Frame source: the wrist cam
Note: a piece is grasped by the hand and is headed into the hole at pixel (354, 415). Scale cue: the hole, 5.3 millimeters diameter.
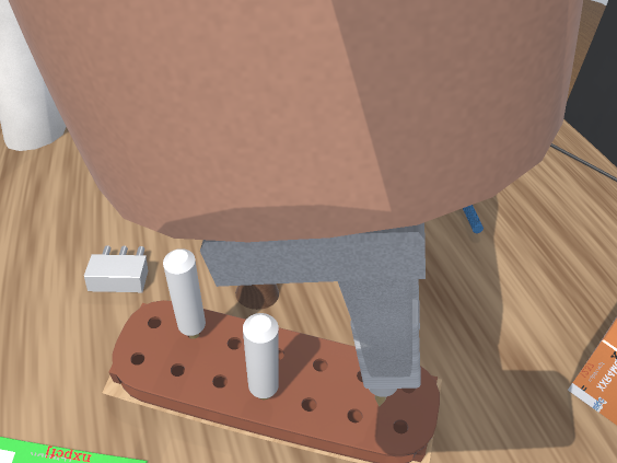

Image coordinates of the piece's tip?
(379, 405)
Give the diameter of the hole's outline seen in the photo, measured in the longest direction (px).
16
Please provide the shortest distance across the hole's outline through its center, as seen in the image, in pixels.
14
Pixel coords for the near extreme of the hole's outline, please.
(352, 422)
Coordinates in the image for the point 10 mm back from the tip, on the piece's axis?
(381, 390)
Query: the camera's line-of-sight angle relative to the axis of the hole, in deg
26
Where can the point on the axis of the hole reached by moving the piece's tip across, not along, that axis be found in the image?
(355, 413)
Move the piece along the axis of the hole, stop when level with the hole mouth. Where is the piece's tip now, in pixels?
(378, 408)
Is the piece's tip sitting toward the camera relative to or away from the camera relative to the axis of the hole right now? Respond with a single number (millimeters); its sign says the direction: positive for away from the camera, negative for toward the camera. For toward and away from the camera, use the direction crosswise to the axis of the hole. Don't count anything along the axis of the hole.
5
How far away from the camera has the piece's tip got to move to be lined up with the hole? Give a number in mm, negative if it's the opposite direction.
-5
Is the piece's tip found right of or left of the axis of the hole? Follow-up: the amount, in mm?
7 mm right
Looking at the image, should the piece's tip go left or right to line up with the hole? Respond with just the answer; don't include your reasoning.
left
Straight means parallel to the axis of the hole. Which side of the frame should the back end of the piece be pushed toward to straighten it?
Right
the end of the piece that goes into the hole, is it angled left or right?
right
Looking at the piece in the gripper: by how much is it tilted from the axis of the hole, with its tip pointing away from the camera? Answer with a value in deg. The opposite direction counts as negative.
-2
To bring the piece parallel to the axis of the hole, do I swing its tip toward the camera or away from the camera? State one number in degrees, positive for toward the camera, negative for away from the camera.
-2
